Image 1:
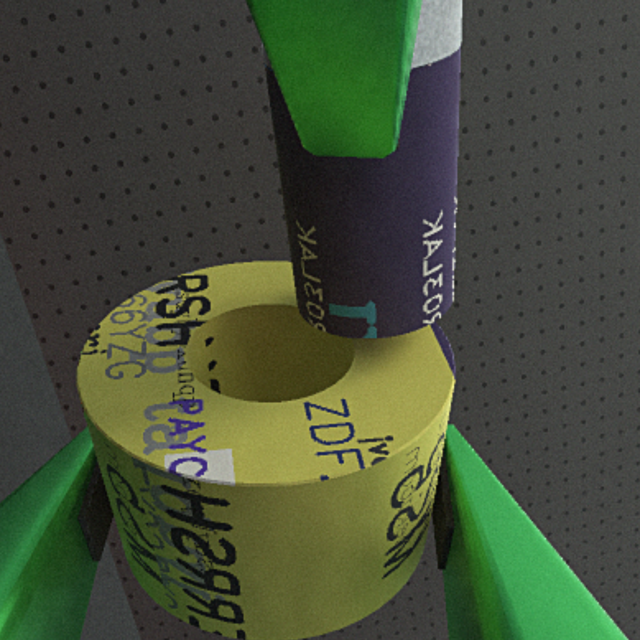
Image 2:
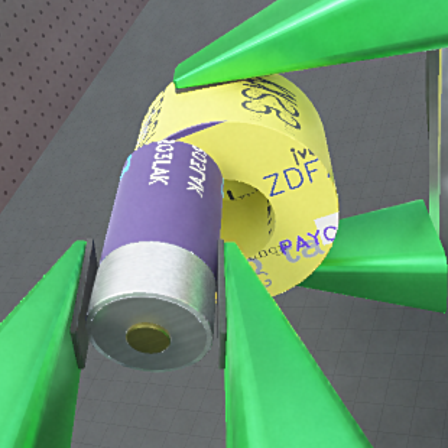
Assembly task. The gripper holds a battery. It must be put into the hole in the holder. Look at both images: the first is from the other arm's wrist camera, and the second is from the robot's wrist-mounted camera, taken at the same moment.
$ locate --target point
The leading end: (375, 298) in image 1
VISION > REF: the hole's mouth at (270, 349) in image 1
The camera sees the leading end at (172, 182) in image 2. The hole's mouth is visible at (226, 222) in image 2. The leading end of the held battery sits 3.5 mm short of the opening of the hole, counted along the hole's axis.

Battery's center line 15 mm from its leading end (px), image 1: (370, 209)
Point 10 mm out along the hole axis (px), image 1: (267, 293)
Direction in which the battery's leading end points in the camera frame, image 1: [0.08, 0.72, 0.69]
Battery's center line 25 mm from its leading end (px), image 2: (162, 250)
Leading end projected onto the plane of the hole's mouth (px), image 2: (174, 176)
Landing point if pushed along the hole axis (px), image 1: (373, 317)
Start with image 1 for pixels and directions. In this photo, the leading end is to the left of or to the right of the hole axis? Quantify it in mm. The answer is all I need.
16.9 mm right
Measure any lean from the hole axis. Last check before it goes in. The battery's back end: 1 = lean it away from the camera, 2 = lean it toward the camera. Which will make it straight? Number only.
2
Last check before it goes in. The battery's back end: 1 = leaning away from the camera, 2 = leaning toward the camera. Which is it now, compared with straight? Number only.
1
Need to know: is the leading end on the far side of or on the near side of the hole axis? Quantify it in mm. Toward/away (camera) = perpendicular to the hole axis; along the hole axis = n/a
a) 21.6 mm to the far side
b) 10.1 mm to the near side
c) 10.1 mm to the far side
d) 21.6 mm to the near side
c
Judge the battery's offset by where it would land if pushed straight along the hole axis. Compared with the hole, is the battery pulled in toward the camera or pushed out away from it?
Pushed out
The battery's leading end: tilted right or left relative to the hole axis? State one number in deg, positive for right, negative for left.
6
